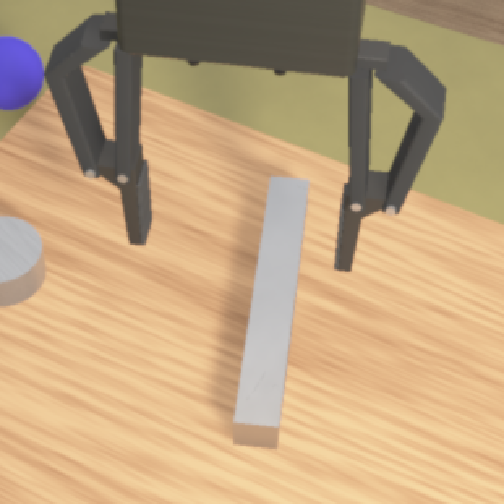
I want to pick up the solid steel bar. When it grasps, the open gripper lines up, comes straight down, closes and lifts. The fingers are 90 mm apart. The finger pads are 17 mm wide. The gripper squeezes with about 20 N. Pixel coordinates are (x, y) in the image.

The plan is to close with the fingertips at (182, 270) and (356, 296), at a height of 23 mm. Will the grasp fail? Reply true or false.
true
